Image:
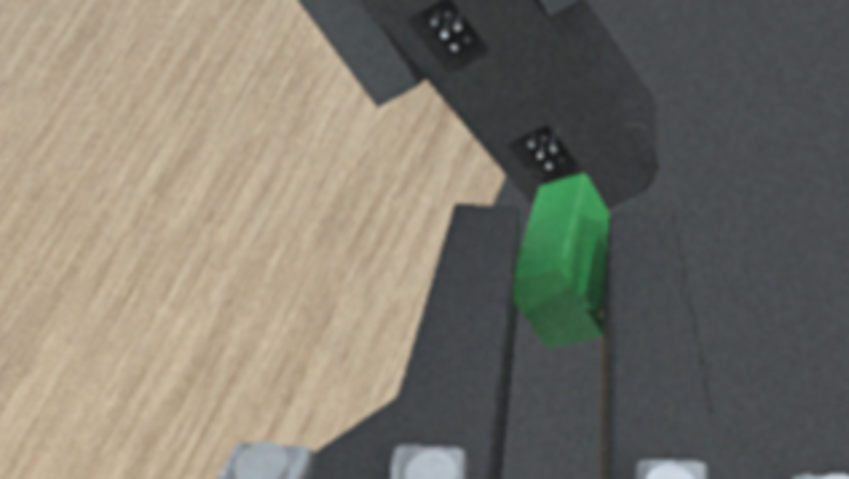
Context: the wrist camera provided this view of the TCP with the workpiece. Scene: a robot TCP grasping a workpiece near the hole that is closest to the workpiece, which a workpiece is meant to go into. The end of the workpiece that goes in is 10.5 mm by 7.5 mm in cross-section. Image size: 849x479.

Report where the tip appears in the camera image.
[578, 207]
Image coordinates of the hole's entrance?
[545, 158]
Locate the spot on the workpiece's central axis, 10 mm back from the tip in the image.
[566, 256]
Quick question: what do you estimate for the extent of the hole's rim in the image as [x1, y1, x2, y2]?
[505, 123, 585, 191]
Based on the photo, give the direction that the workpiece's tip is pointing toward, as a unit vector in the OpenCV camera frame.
[0.18, -0.56, 0.81]
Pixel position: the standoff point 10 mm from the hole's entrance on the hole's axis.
[539, 198]
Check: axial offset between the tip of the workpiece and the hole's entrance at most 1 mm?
no
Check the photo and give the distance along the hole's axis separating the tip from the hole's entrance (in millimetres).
18.2
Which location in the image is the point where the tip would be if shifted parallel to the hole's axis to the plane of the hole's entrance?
[585, 130]
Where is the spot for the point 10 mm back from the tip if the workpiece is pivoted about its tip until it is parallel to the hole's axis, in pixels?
[573, 256]
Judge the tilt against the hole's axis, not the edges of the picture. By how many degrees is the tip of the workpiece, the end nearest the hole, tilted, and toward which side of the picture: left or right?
5° to the right
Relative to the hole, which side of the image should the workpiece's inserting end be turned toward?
Left
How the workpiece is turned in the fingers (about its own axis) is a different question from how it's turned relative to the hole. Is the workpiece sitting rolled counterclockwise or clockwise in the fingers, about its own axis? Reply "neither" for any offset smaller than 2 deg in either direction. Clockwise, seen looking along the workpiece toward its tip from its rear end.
counterclockwise
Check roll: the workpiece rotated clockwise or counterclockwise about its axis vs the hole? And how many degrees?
6 deg clockwise
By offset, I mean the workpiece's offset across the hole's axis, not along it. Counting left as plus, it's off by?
-5.7 mm
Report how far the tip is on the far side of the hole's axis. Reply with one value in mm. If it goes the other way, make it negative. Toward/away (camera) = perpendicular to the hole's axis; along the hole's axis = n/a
-6.3
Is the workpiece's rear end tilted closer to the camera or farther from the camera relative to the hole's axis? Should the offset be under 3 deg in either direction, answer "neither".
neither
